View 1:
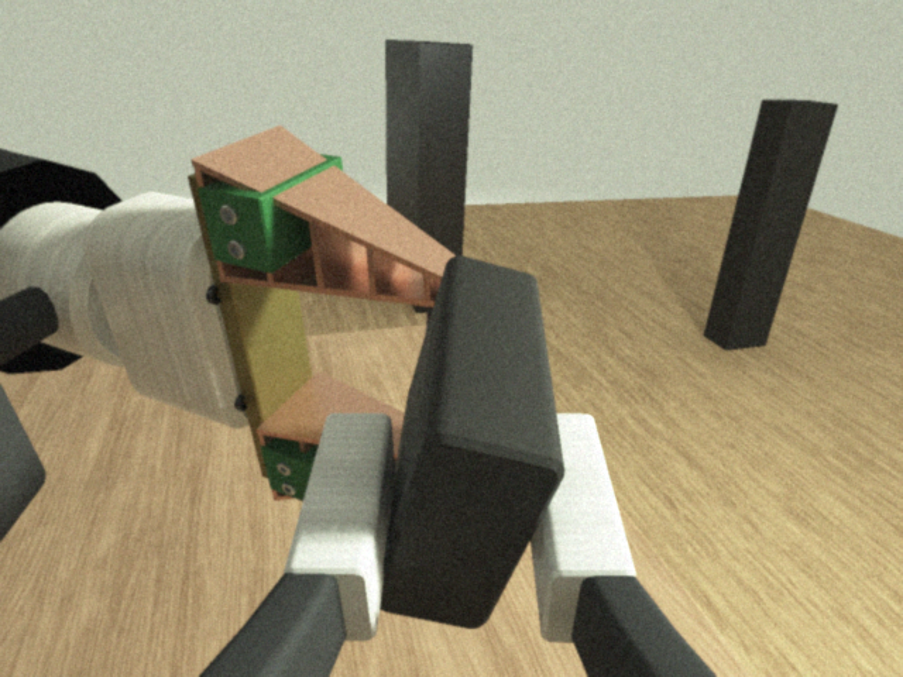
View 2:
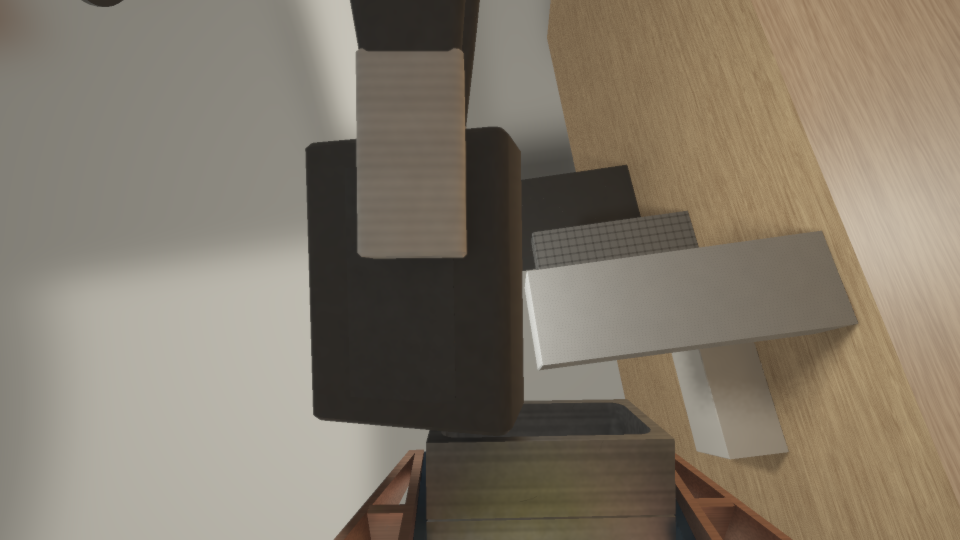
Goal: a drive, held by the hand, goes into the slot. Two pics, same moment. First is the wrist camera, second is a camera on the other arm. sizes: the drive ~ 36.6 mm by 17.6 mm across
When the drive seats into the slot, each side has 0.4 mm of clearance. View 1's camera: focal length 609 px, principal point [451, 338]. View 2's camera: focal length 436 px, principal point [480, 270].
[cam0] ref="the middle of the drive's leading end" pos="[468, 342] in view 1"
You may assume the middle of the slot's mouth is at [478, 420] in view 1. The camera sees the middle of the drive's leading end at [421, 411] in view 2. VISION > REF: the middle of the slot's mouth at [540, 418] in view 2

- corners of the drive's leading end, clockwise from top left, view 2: [314, 419], [359, 392], [520, 403], [505, 436]
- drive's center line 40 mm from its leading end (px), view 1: [461, 495]
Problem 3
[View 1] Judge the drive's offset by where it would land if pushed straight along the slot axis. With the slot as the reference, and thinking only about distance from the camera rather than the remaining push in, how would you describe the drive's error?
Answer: Closer to the camera than the target
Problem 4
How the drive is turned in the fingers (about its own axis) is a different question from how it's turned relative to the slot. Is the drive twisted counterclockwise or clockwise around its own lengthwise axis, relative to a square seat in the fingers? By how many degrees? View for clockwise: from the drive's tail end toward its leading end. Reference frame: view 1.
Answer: clockwise, 15 degrees
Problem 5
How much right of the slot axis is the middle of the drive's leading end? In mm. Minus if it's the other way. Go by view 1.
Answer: -2
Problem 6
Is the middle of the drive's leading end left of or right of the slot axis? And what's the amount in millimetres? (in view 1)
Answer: left, 2 mm
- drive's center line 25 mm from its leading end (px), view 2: [419, 277]
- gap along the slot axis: 2 mm
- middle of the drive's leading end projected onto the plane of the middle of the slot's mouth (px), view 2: [421, 424]
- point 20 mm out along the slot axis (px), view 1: [480, 488]
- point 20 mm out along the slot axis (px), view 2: [539, 314]
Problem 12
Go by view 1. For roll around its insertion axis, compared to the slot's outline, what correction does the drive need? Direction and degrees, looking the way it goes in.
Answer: Counterclockwise 15°
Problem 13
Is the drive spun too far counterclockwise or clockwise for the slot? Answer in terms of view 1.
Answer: Clockwise
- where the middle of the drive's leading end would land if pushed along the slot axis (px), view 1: [468, 335]
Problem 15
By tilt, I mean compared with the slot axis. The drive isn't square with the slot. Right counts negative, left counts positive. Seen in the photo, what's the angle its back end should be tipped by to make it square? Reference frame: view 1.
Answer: -2°
